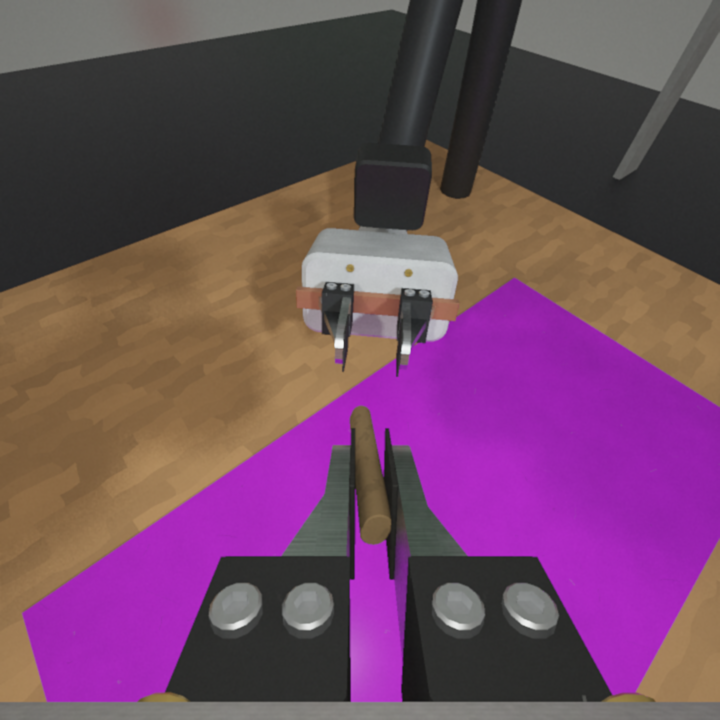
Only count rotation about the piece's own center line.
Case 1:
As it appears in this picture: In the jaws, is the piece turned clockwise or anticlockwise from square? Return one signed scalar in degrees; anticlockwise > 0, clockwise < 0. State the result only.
-22
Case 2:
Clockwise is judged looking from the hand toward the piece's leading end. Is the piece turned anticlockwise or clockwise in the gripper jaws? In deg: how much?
Clockwise, 22°
